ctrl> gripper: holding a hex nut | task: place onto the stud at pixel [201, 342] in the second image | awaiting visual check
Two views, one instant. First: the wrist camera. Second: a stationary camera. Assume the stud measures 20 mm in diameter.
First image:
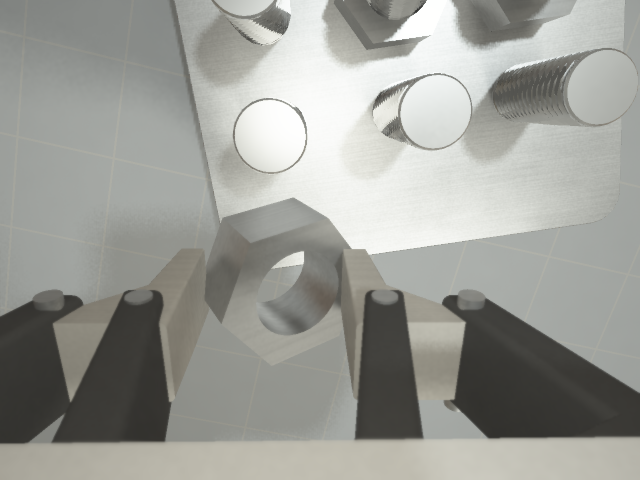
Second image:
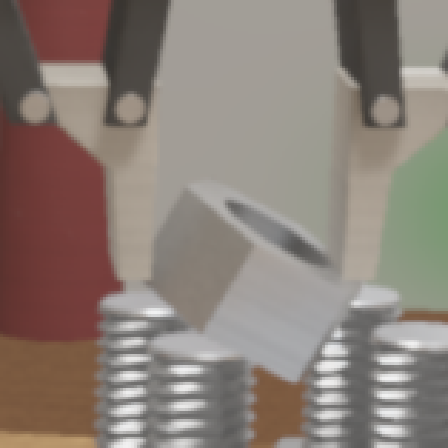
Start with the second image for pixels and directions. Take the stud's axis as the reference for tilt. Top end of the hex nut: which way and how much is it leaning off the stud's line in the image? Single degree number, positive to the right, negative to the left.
29°

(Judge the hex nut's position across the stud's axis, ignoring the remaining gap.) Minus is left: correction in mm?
-3.9 mm

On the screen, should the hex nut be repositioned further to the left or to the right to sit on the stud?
It should be repositioned further to the left.

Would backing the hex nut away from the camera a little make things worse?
No

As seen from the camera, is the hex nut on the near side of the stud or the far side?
near

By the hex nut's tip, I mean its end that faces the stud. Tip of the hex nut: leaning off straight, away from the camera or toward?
Away
